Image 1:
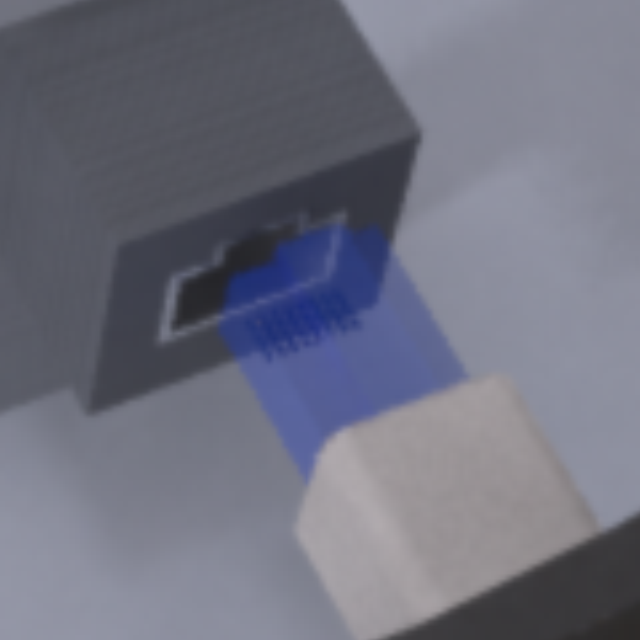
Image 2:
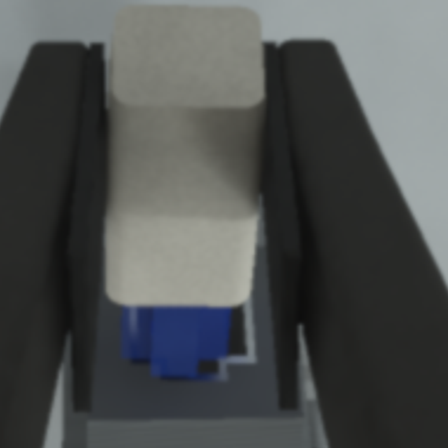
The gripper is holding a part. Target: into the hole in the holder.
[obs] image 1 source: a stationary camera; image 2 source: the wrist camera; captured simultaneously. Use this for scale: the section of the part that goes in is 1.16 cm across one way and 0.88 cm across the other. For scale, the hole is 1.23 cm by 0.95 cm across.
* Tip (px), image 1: [295, 273]
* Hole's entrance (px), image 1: [252, 277]
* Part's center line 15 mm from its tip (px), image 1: [398, 449]
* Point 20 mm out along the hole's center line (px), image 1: [387, 511]
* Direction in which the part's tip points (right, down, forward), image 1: [-0.44, -0.72, 0.54]
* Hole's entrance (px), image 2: [191, 329]
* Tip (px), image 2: [173, 335]
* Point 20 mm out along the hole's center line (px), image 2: [199, 221]
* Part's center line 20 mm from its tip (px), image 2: [179, 225]
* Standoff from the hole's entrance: 2.0 mm
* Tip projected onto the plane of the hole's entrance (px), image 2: [173, 345]
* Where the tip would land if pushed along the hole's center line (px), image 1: [282, 251]
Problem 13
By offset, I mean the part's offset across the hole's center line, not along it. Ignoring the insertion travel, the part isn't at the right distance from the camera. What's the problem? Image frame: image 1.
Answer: It's too close to the camera.
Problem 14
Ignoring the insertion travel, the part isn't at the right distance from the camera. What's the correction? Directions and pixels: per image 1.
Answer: Move it farther from the camera.
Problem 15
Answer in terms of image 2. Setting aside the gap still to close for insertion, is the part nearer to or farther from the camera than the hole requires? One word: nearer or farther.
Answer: nearer
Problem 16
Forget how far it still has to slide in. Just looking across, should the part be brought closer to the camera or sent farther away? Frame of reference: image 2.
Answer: farther away
